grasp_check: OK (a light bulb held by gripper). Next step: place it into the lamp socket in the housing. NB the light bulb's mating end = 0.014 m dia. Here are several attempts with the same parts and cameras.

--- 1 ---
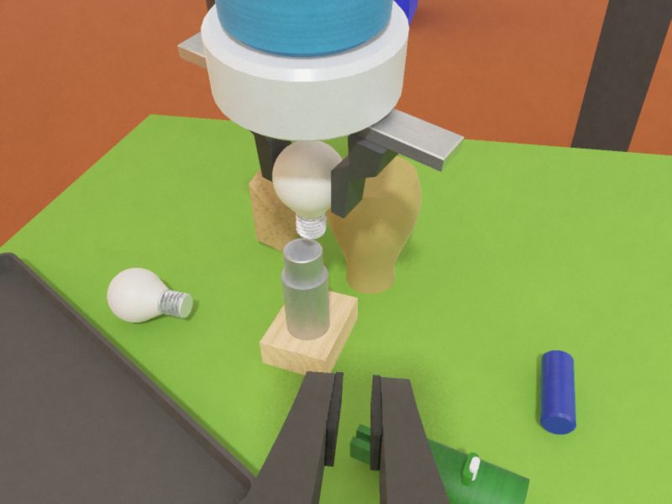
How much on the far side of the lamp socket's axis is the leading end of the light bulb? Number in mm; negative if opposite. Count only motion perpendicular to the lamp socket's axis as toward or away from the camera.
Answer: 3
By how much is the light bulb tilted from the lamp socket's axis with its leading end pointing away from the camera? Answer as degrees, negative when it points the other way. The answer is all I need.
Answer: 11
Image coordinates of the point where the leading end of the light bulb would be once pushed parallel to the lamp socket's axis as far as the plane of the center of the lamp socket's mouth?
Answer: (312, 244)

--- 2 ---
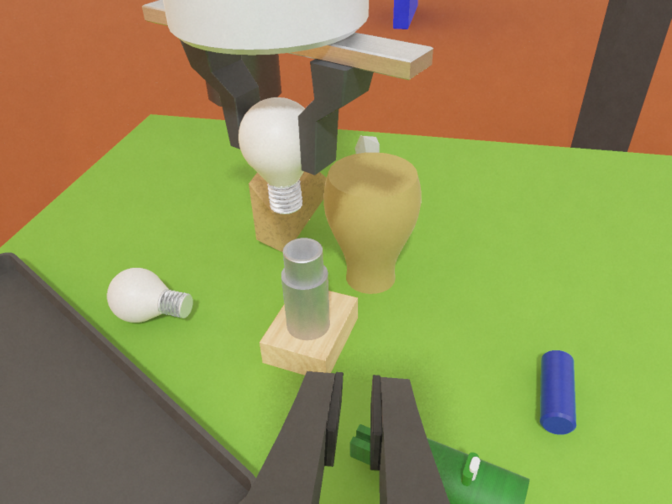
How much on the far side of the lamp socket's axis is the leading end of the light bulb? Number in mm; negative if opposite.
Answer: -5
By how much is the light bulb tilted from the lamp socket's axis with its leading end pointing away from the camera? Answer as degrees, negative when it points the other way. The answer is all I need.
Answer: 1
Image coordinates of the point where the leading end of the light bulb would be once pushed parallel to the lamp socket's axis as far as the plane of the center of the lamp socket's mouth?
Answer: (291, 257)

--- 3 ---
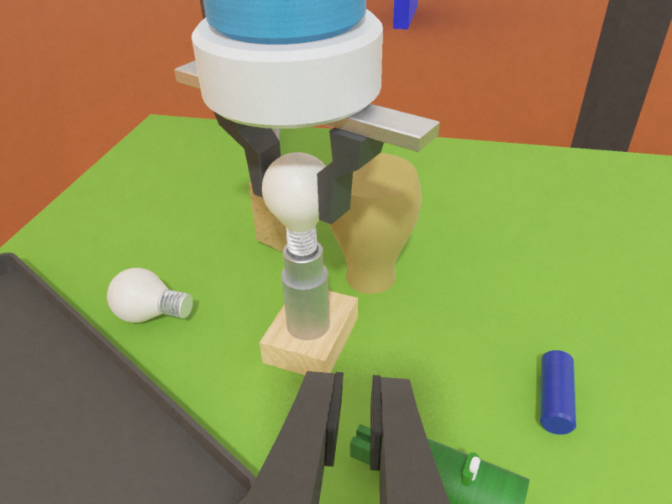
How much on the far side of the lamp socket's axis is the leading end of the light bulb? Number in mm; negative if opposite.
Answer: 0
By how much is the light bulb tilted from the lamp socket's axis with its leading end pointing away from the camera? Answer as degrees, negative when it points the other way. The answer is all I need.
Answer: 0
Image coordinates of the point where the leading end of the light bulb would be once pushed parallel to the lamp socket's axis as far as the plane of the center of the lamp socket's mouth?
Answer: (302, 249)

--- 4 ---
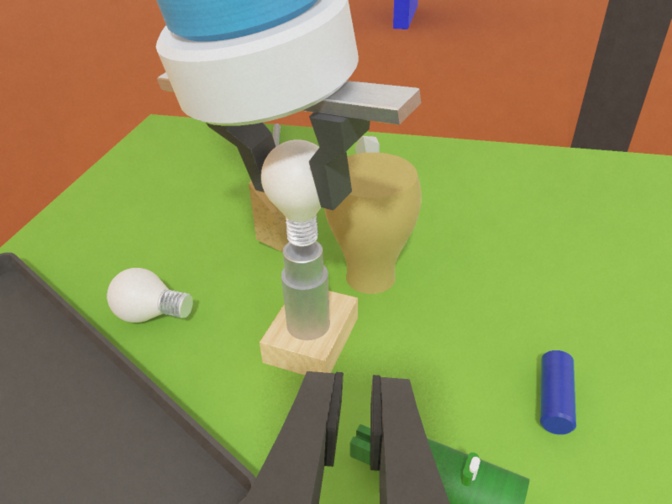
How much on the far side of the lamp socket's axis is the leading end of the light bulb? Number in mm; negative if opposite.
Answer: -2
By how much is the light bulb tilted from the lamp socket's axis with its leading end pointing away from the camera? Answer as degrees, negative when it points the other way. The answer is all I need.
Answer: 0
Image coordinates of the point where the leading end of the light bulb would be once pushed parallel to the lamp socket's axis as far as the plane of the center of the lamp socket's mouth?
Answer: (303, 251)

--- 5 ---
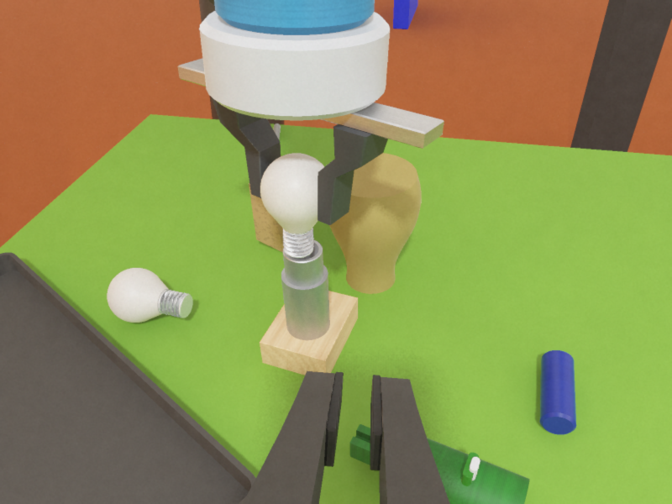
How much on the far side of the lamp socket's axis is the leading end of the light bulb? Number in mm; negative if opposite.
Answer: -2
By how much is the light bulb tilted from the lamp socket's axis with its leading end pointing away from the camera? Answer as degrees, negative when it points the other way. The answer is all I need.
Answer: 0
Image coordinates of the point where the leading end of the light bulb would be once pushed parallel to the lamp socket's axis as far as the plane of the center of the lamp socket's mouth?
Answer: (299, 252)

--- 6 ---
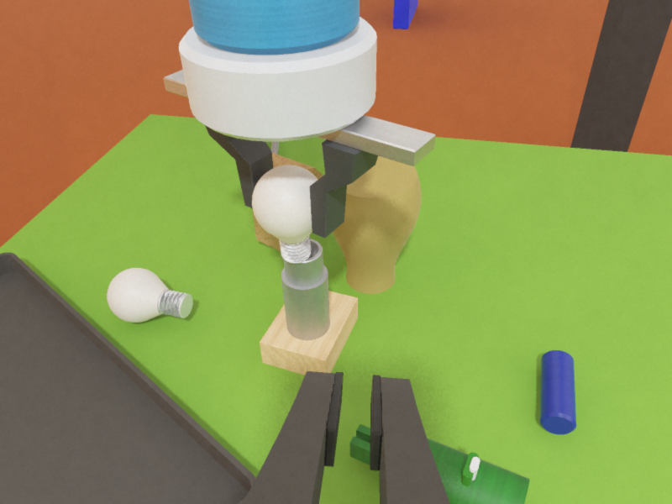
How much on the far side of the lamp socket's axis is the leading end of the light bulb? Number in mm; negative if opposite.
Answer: -4
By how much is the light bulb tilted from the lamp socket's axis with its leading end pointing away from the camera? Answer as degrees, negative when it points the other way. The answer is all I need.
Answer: 10
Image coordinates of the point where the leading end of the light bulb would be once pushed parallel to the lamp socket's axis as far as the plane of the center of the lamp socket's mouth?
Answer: (296, 255)

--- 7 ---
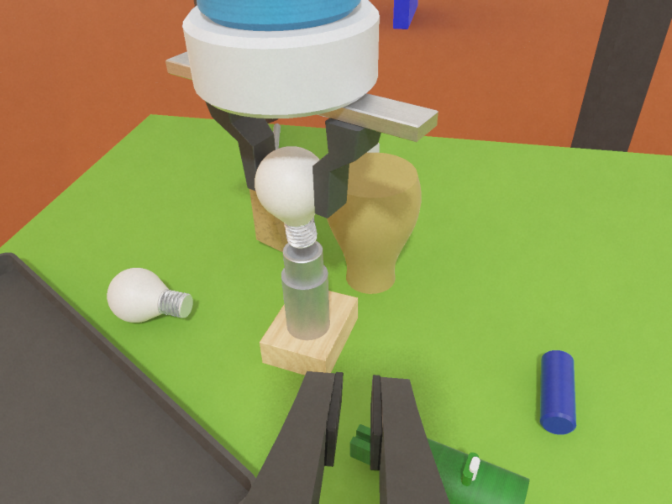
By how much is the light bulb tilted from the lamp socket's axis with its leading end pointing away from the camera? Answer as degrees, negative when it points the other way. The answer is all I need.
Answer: 6
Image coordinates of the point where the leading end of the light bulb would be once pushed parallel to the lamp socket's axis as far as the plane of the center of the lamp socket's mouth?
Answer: (303, 249)
